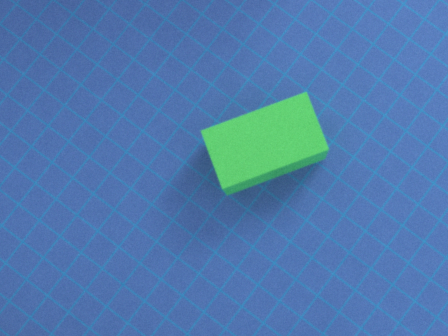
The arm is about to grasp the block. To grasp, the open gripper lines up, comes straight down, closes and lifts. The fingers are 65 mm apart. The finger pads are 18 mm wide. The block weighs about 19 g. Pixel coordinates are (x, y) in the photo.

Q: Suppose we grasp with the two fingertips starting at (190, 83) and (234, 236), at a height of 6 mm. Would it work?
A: Yes.
